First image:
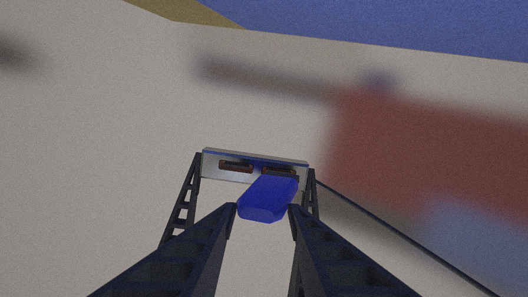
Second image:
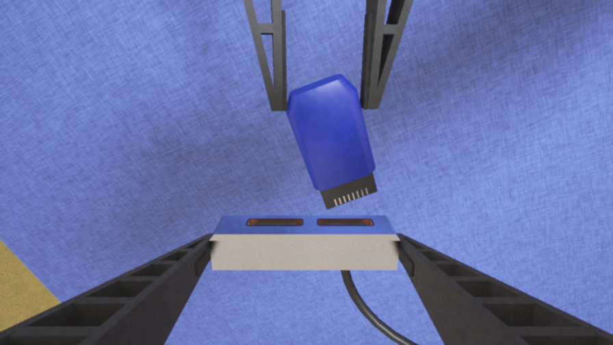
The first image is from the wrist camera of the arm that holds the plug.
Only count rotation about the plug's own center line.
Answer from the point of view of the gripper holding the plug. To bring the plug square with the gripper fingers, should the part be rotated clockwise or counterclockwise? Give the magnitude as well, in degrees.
clockwise, 2°
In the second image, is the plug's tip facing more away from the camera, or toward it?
away
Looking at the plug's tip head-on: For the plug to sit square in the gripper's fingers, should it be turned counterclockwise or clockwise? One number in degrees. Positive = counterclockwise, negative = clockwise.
2
